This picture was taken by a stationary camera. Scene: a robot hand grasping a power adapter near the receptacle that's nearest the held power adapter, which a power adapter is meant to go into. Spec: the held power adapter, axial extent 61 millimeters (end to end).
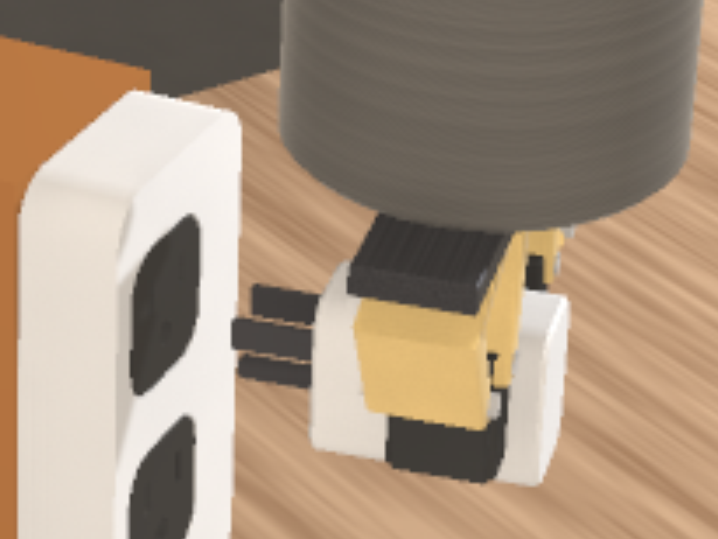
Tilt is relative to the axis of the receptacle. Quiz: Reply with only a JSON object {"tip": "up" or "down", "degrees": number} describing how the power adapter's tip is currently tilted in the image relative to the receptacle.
{"tip": "down", "degrees": 4}

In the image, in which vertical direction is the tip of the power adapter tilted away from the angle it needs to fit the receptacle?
Down

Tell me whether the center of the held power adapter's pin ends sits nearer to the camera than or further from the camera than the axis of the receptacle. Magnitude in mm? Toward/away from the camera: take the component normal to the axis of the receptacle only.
1.7 mm further

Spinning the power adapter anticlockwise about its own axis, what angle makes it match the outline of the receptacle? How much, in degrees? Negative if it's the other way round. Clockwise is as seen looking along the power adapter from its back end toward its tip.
-1

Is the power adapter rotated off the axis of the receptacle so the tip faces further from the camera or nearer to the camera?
Nearer

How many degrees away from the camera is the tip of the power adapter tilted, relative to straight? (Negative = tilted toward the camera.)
-8°
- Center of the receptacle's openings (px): (166, 305)
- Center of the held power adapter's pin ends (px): (240, 338)
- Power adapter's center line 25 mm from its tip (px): (367, 360)
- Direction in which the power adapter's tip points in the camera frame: [-0.98, -0.14, 0.16]
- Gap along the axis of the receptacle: 15.9 mm
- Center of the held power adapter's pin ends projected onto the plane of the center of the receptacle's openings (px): (165, 320)
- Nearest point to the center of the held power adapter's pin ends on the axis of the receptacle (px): (241, 323)
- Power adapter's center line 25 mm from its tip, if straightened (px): (360, 368)
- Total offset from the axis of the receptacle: 3.3 mm
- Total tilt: 9 degrees
